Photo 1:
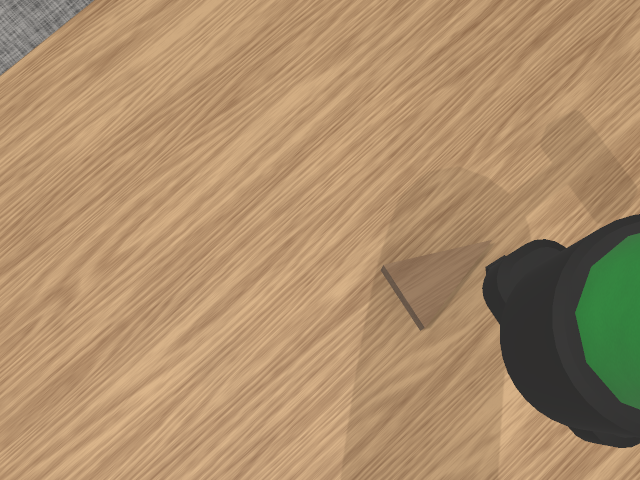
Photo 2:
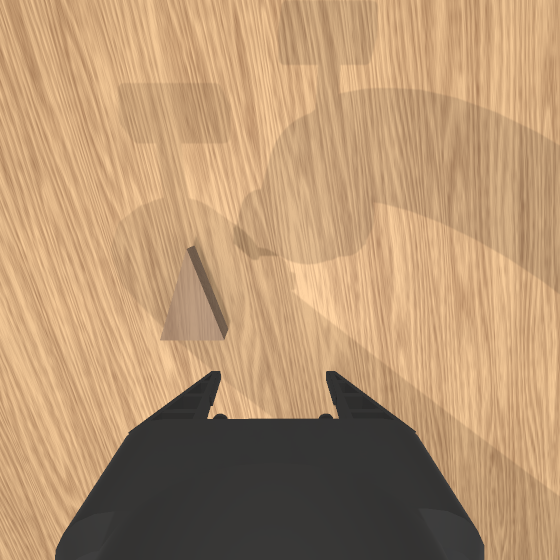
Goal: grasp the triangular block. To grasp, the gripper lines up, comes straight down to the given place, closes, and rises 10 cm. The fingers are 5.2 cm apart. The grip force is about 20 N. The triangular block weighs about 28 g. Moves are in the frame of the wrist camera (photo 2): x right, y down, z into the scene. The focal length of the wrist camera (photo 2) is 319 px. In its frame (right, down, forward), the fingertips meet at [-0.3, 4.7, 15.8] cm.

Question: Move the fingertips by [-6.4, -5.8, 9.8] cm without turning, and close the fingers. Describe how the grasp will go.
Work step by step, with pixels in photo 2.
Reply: Open fingertips: [163, 266] and [228, 267]
Their height above the table: 1.3 cm
Way in: clear.
The fingers overlap it by 1.2 cm from their tips.
Width at the pads: 1.1 cm
Once gripped, the pads press on it about 20° from head-on.
Weight: about 28 g
Center of mass: [194, 306], 3.3 cm horizontally from the middle of where it's gripped
The pads can hold that.
Answer: It's held firmly, and lifts cleanly.

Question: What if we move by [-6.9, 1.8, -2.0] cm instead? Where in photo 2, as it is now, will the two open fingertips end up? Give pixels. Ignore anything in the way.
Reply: [50, 431] and [172, 430]

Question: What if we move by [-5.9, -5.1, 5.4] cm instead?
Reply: [147, 273] and [225, 274]

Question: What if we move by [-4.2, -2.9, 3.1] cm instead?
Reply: [159, 309] and [247, 310]

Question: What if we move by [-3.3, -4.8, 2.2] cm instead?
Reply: [170, 279] and [262, 279]

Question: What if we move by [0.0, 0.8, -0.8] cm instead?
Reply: [217, 398] and [328, 397]

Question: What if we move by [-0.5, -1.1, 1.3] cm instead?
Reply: [215, 347] and [313, 347]

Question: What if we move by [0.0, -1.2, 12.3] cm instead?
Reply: [246, 319] and [305, 319]

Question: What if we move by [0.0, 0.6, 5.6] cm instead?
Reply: [236, 359] and [313, 359]
